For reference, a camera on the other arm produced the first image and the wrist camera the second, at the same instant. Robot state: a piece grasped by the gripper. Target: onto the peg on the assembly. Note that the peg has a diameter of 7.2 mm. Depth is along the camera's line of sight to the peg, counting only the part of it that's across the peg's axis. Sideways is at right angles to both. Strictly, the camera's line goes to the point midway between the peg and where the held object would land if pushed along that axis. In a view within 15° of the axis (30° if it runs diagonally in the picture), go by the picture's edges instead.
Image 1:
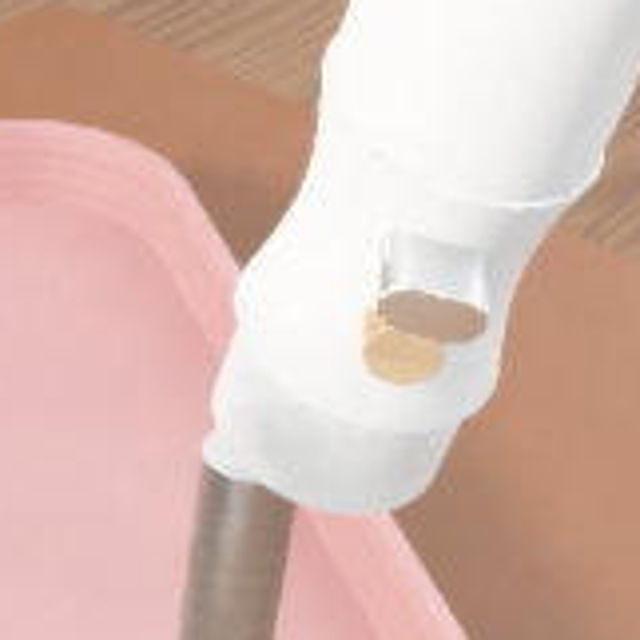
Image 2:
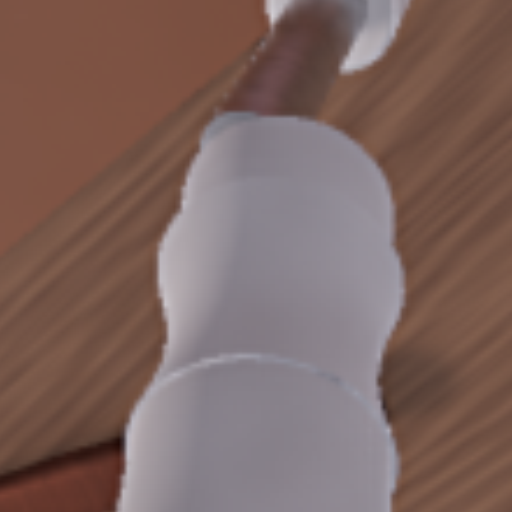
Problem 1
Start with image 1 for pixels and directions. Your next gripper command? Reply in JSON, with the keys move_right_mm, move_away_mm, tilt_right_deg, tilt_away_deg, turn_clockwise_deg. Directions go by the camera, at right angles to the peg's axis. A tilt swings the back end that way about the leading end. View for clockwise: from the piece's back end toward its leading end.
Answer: {"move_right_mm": -4.7, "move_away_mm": 1.0, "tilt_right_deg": -10, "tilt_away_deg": 10, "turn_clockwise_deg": 0}
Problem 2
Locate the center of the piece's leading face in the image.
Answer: [326, 427]
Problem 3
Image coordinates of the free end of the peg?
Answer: [253, 453]
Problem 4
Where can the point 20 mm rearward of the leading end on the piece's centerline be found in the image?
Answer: [418, 215]
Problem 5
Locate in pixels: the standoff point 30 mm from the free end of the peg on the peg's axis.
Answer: [311, 67]
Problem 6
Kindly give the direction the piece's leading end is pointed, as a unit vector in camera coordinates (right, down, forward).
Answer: [-0.33, 0.72, 0.61]
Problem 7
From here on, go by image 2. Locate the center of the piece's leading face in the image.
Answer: [289, 208]
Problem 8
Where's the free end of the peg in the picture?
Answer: [244, 156]
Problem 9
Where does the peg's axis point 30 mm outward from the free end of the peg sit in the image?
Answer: [151, 318]
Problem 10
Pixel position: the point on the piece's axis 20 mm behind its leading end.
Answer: [271, 374]
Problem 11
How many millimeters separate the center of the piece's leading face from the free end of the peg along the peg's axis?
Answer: 4 mm
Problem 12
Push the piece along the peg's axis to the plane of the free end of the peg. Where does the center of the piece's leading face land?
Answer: [297, 190]
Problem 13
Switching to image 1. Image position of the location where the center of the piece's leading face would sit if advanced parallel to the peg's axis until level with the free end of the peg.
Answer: [319, 471]
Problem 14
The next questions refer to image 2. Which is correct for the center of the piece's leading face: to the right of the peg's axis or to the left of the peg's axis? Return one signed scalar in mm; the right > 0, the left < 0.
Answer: 5
